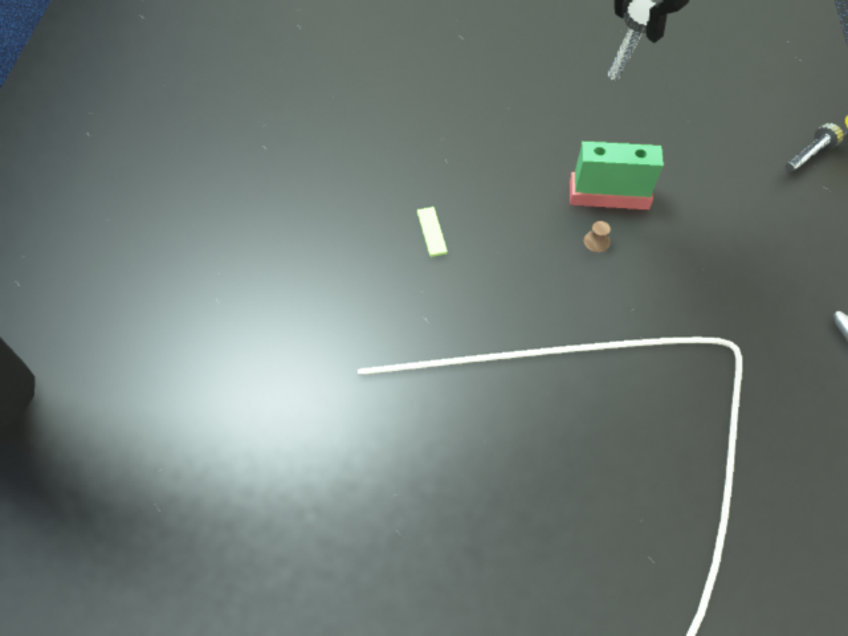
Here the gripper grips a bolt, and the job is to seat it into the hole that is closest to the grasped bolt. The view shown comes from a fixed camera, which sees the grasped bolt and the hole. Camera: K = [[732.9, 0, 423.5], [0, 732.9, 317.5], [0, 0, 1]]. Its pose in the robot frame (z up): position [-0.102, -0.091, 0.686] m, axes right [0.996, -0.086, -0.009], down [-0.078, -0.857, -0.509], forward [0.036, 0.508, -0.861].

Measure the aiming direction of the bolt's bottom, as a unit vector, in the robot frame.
[-0.09, 0.15, -0.98]
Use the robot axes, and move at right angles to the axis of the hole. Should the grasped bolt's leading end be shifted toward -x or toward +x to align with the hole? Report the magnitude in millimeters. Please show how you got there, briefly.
Move to the right ≈ 5.2 mm, along [0.92, -0.39, 0.00]
Move further from the camera ≈ -2.4 mm, along [0.39, 0.92, 0.00]
x: 5.2 × 0.92 + -2.4 × 0.39 = 3.8 mm
=> +x, 3.8 mm
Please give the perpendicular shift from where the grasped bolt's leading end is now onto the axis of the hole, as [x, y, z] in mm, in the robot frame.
[3.9, -4.3, 0.0]
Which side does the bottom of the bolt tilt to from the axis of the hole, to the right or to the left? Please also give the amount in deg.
Left, 8°
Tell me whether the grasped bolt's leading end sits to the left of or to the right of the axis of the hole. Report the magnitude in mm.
Left, 5.2 mm
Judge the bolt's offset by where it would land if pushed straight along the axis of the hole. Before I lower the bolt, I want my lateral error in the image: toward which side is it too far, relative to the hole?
The left.
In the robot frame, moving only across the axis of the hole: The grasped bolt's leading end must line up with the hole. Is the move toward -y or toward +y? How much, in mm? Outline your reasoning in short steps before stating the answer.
Move to the right ≈ 5.2 mm, along [0.92, -0.39, 0.00]
Move further from the camera ≈ -2.4 mm, along [0.39, 0.92, 0.00]
y: 5.2 × -0.39 + -2.4 × 0.92 = -4.2 mm
=> -y, 4.2 mm
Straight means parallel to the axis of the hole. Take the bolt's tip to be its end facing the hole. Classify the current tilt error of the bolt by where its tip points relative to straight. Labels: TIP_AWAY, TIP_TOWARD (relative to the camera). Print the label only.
TIP_AWAY
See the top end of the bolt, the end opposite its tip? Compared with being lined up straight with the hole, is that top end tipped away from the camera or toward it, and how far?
Toward the camera, 6 degrees.
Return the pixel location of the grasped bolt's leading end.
(614, 75)
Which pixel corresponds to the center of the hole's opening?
(599, 151)
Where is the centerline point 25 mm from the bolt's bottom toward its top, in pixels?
(625, 52)
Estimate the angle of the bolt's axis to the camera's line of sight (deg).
45°
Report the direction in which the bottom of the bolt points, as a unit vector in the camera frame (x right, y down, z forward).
[-0.09, 0.38, 0.92]
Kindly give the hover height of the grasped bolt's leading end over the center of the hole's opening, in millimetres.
78.6 mm
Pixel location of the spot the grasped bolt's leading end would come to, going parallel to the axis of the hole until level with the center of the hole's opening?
(594, 147)
